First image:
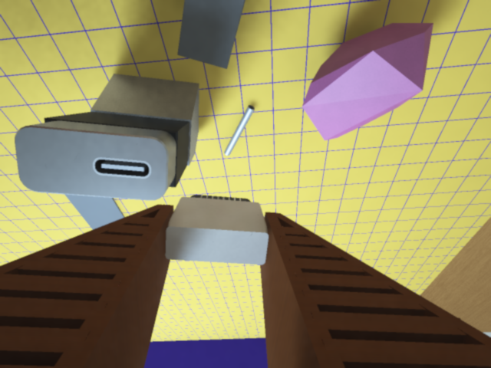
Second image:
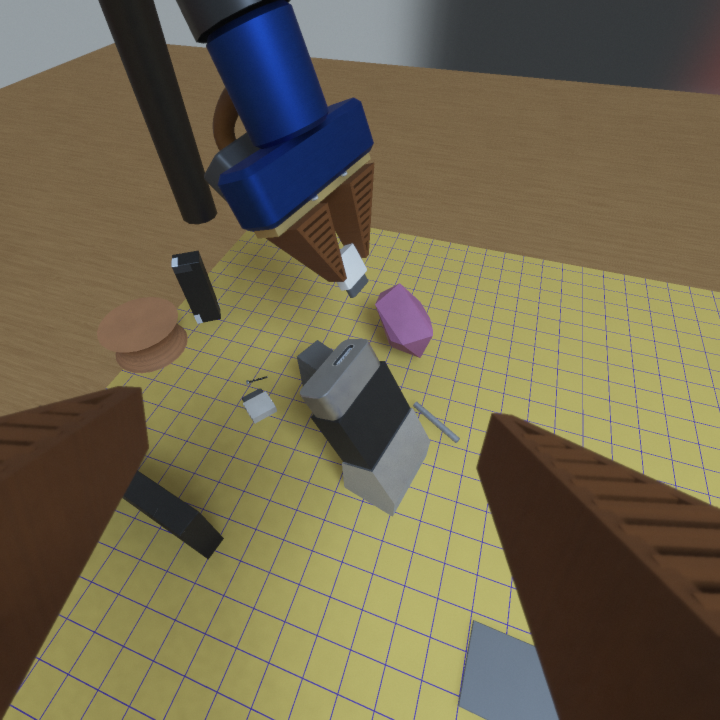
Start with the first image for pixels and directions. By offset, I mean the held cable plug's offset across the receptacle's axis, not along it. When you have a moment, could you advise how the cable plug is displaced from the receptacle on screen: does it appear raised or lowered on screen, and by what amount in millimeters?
Lowered, 7.0 mm

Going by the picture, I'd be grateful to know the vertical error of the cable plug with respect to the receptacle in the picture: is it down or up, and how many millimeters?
Down, 7.0 mm

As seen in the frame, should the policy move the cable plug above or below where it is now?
Above

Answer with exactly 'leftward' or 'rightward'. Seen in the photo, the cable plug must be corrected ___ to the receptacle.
leftward

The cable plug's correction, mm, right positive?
-43.8 mm

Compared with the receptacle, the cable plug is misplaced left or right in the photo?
Right
